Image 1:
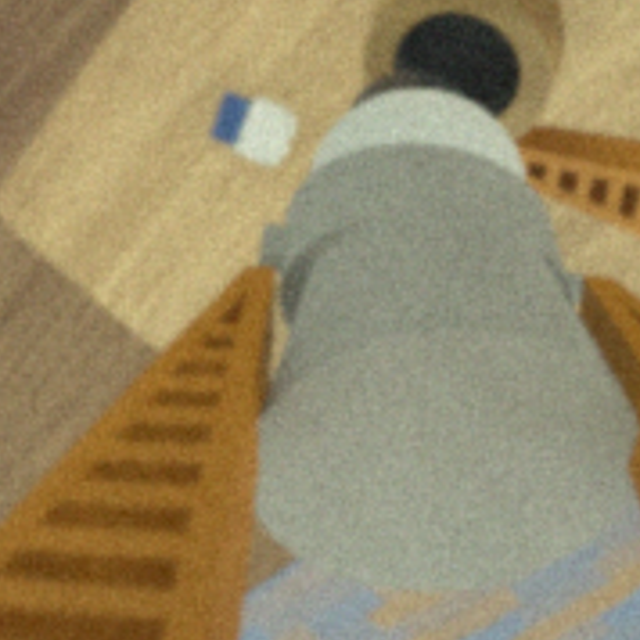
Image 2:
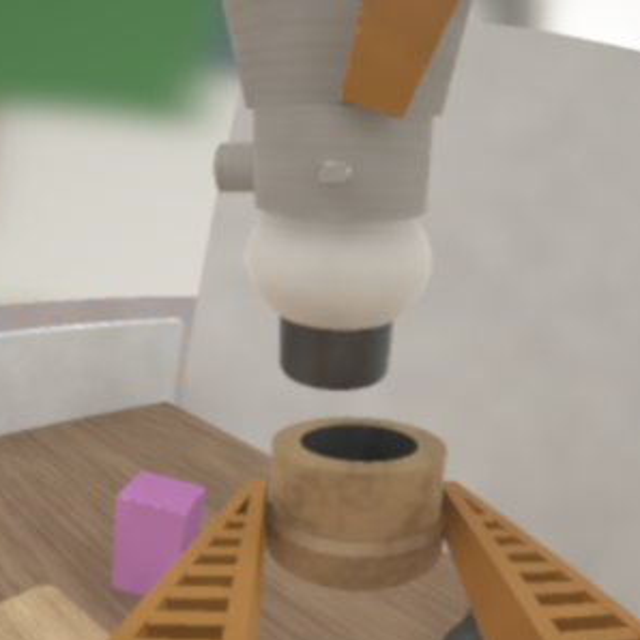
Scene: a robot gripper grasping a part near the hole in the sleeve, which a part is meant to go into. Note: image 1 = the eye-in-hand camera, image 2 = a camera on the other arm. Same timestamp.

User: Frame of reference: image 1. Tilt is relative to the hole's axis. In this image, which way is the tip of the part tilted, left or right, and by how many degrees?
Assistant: Left, 13 degrees
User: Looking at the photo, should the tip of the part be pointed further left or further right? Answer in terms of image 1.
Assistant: It should be pointed further right.
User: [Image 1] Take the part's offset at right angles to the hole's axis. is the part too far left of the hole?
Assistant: yes
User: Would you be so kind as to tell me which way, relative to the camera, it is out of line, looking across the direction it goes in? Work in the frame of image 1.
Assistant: Away from the camera
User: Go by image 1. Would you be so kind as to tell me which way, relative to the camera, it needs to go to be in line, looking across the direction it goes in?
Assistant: Toward the camera
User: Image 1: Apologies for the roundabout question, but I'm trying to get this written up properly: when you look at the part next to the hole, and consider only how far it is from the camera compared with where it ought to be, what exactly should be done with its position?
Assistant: Move it closer to the camera
